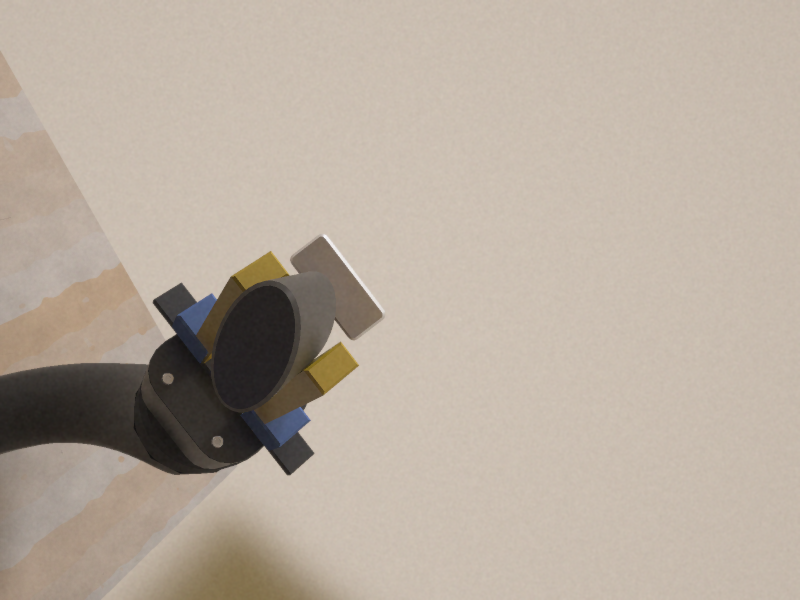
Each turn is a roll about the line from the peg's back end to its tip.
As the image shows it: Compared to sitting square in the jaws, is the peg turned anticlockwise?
Yes

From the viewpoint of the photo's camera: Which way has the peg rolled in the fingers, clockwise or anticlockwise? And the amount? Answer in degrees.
Anticlockwise, 31 degrees

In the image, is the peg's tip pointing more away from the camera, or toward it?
Toward
